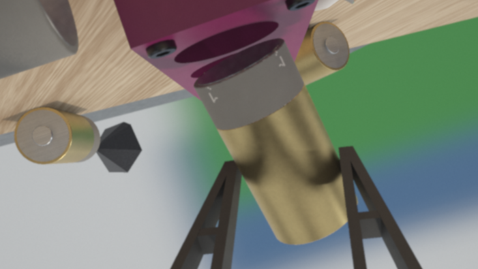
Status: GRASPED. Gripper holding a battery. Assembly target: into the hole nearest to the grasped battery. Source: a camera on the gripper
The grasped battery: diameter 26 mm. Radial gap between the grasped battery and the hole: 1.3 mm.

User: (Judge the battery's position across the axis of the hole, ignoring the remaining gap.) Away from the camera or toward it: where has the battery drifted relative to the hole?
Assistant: Toward it

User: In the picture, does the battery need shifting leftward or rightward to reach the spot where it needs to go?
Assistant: It needs shifting leftward.

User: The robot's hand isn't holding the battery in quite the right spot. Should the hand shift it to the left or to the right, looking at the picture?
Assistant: It should shift it to the left.

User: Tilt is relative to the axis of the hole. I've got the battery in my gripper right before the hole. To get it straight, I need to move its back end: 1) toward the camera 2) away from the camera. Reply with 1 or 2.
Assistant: 1

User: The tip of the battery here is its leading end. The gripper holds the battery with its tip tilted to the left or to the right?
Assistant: The tip is tilted to the left.

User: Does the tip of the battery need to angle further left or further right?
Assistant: Further right

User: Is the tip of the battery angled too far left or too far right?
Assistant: Too far left
